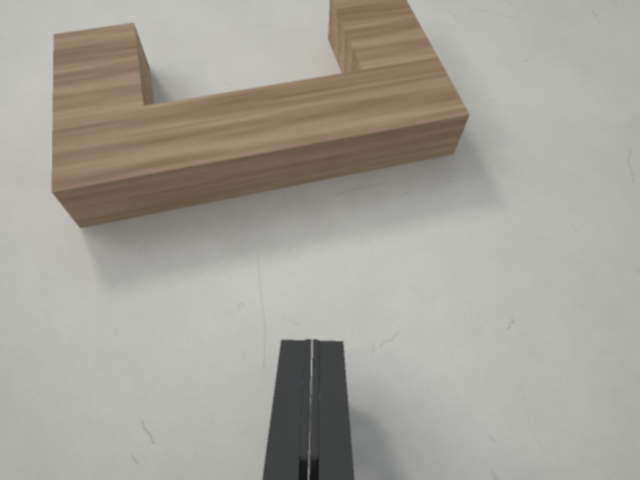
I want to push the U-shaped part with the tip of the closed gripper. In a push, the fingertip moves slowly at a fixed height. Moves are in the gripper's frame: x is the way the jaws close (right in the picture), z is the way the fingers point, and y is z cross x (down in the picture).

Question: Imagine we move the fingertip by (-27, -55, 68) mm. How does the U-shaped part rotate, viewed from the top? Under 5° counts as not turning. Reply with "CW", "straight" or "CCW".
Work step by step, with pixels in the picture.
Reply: The push goes from (311, 365) to (229, 72).
In the picture, it goes mostly up.
The center of mass is at (259, 109).
The push's line passes left of the center of mass.
Pushing up, left of the center of mass, turns it clockwise.
Answer: CW

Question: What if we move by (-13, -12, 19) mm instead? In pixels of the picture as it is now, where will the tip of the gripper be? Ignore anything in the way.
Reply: (258, 272)
